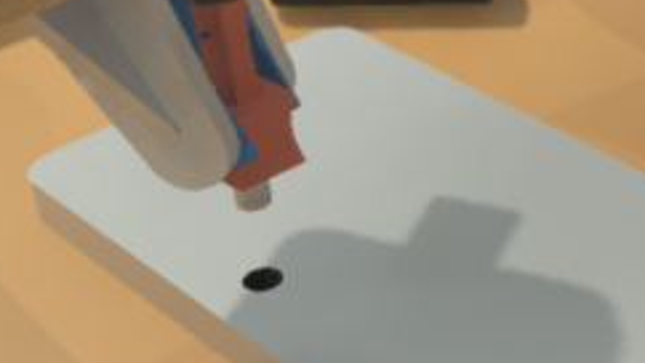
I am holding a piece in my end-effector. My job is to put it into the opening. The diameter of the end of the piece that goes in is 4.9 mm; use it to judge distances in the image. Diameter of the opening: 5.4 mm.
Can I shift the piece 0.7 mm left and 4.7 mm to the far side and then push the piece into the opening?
Not yet. Tilt the piece's tail end 4 degrees to the near side, pivoting on its leading end. Then make that move, and push it straight in.
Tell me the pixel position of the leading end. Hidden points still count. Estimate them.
(254, 202)
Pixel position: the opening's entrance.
(262, 279)
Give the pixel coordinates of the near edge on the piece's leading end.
(255, 211)
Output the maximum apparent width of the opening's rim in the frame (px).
39 px
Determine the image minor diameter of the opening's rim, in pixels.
22 px
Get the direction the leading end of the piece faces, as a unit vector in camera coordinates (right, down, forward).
[0.09, 0.83, 0.55]
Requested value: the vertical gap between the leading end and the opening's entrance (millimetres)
15.8 mm
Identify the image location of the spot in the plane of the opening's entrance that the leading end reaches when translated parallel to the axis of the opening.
(271, 297)
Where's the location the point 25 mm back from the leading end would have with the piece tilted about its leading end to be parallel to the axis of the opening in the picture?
(224, 34)
